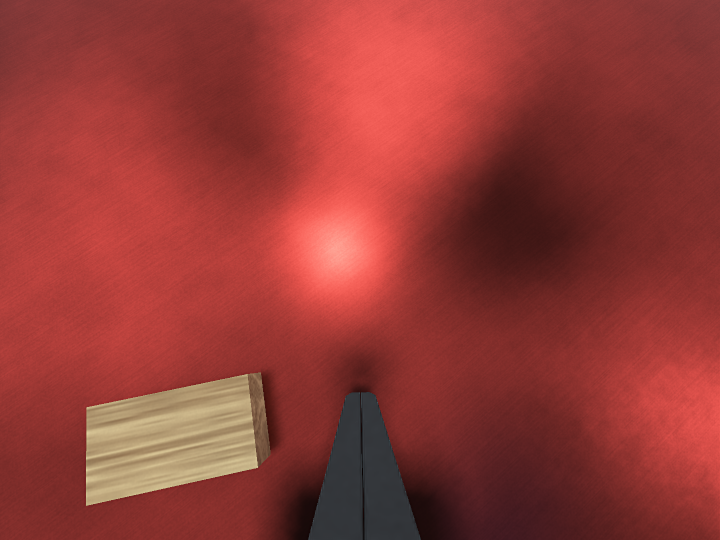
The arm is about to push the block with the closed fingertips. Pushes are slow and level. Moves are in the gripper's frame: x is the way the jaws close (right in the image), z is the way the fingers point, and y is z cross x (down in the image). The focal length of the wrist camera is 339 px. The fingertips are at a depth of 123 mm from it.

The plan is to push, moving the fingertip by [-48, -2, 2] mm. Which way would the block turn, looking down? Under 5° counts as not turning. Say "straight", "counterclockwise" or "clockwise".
counterclockwise

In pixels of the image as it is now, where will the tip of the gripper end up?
[228, 391]

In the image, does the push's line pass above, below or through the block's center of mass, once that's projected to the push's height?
Above it

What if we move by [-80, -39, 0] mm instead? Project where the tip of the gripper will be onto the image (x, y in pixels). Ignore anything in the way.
[100, 312]

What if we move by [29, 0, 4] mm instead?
[437, 386]
